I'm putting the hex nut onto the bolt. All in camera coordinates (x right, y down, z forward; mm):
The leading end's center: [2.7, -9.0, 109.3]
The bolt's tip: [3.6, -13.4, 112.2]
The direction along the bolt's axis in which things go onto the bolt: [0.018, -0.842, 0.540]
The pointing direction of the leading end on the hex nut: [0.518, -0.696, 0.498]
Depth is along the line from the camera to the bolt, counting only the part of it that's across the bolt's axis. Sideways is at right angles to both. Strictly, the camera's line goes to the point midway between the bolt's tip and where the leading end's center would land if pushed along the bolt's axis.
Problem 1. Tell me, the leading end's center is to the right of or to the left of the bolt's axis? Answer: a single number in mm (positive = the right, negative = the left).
-0.8
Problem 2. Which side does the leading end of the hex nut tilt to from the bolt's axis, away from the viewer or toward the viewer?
away
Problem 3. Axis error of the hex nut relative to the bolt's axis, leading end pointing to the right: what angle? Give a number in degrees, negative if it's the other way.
30.1
